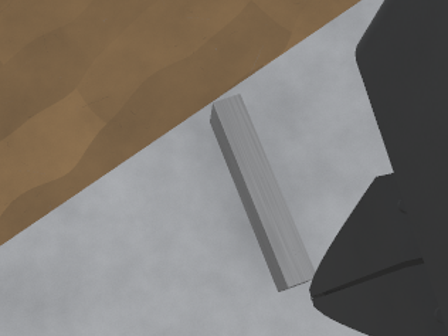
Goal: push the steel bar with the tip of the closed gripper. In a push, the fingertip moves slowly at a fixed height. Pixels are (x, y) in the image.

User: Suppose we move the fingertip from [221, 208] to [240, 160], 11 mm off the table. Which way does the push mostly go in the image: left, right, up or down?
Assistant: up

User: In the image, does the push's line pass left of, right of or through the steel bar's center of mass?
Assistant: Left of it

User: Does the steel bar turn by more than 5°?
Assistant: Yes
